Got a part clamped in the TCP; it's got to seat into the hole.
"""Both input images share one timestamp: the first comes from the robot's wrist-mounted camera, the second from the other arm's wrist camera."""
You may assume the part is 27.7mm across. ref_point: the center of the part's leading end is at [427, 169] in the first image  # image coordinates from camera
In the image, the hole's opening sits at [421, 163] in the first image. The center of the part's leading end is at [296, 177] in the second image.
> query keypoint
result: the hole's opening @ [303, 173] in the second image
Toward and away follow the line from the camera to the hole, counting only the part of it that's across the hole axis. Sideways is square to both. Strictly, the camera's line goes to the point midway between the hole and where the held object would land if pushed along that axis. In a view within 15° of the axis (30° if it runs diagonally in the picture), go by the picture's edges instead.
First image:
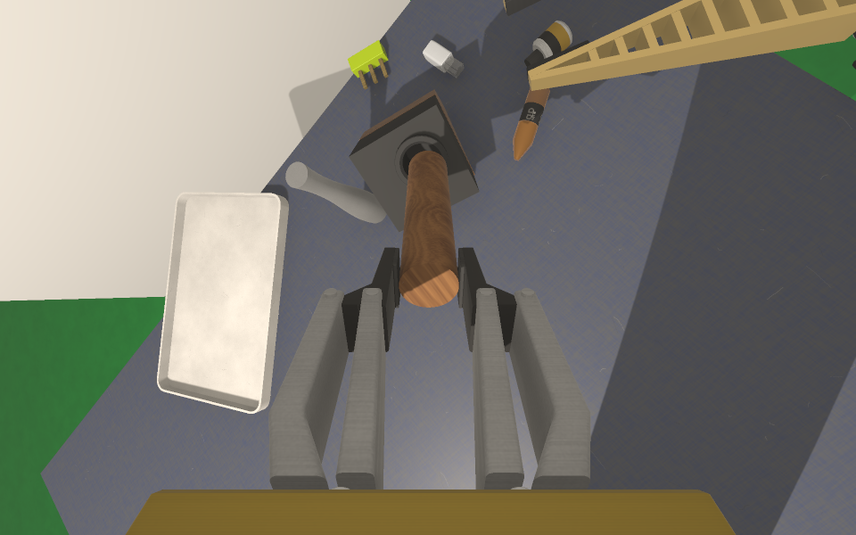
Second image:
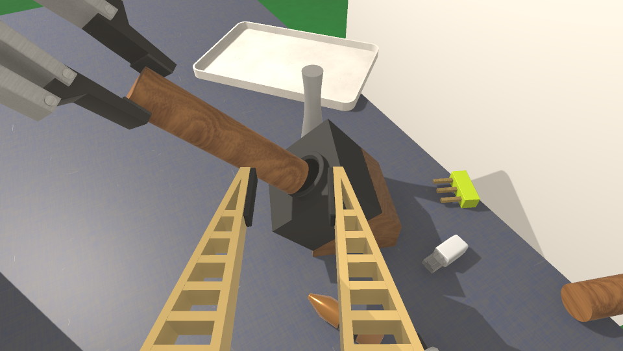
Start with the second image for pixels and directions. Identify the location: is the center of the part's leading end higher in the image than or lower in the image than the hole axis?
Lower

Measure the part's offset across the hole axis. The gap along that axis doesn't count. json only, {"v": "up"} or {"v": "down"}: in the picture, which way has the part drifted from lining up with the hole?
{"v": "down"}

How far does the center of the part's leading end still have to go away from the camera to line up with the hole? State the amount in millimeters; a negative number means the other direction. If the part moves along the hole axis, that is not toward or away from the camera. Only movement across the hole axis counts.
0

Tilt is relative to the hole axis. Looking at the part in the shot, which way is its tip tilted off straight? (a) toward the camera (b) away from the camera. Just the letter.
a

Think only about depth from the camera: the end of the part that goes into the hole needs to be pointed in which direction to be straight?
Away from the camera
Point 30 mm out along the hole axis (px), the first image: [420, 177]
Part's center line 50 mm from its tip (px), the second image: [241, 146]
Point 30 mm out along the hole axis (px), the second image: [275, 155]
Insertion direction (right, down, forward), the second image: [0.64, 0.45, 0.63]
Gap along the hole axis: 3 mm
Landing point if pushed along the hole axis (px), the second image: [299, 179]
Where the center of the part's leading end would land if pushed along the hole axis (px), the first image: [427, 167]

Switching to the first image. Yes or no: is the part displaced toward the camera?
No

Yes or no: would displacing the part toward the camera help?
Yes
